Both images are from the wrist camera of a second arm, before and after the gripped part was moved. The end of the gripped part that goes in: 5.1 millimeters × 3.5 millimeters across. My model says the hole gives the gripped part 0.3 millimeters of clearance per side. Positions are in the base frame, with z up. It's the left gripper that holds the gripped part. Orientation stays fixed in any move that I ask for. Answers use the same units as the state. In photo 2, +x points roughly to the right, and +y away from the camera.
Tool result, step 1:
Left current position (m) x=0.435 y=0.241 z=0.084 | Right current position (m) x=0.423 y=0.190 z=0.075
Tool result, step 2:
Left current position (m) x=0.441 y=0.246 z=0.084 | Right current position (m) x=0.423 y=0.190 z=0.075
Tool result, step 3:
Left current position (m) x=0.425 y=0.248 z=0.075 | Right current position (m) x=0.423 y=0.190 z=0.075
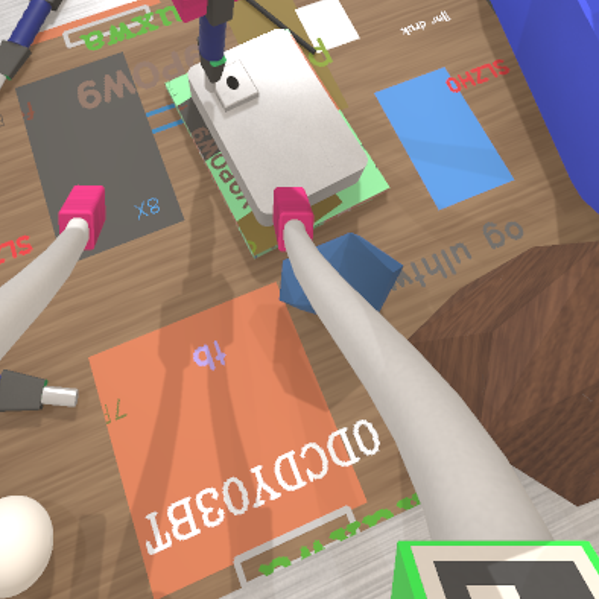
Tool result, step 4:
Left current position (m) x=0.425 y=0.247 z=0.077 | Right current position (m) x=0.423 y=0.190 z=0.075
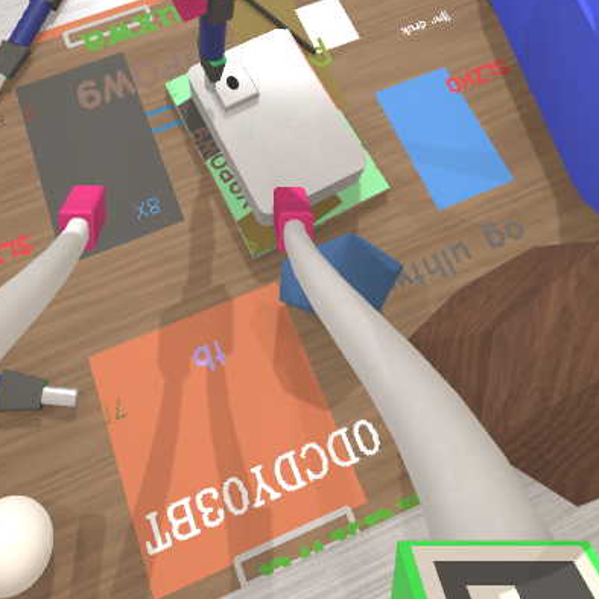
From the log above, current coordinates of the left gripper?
x=0.425 y=0.247 z=0.077
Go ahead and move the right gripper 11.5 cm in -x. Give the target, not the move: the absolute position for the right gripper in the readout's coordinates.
x=0.308 y=0.190 z=0.075
